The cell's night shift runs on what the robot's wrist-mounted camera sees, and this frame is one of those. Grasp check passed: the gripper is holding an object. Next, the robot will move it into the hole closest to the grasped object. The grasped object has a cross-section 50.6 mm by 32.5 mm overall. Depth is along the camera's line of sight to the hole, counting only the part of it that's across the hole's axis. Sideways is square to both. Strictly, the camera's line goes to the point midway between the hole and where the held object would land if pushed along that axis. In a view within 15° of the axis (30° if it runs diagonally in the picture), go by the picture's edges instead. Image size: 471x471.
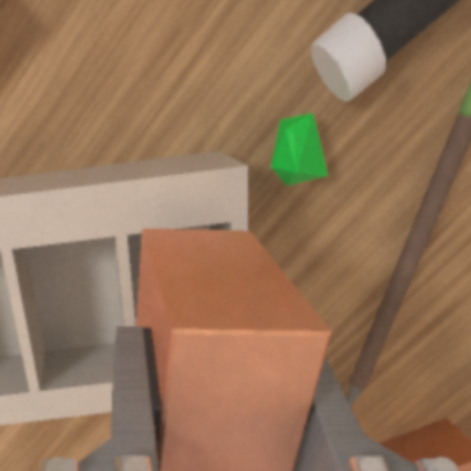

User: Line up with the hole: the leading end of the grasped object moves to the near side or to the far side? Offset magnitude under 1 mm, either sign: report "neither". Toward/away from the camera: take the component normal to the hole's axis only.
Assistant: Far side

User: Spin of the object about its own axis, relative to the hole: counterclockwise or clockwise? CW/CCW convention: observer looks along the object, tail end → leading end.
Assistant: Clockwise

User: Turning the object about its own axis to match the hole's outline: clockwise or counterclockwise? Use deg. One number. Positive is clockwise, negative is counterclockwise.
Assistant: -8

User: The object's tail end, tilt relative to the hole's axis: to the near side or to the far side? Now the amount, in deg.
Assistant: Far side, 3°

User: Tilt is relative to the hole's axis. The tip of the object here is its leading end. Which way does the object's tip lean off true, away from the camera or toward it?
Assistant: Toward

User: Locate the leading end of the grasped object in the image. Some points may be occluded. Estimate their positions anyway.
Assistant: x=186, y=307

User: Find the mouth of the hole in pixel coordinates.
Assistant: x=182, y=305

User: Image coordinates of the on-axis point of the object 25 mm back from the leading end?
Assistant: x=199, y=342

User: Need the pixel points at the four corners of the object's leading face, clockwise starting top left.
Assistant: x=144, y=230, x=246, y=232, x=223, y=373, x=134, y=372

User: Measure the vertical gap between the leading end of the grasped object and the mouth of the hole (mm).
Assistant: 8.5 mm

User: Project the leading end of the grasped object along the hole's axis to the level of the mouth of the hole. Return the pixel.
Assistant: x=182, y=299
